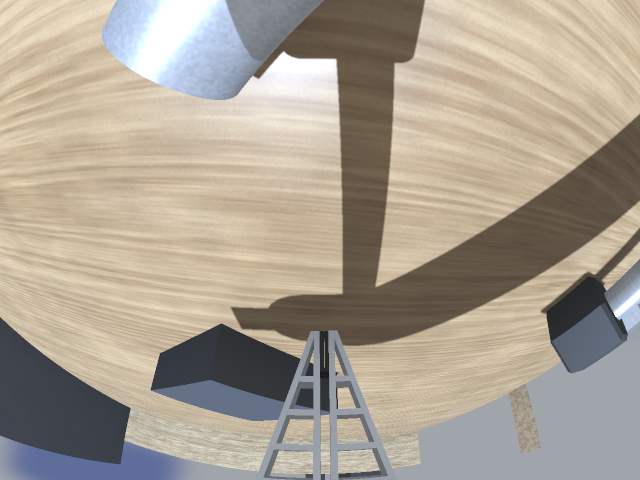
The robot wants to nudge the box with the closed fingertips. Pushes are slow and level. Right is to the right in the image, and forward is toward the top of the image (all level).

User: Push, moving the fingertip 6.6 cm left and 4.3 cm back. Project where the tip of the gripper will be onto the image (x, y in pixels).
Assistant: (219, 360)

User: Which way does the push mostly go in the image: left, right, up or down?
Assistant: left

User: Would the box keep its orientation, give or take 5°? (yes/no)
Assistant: no

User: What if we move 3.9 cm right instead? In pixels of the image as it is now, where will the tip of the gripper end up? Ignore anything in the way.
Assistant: (402, 332)

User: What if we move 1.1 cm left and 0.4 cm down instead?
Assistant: (300, 329)
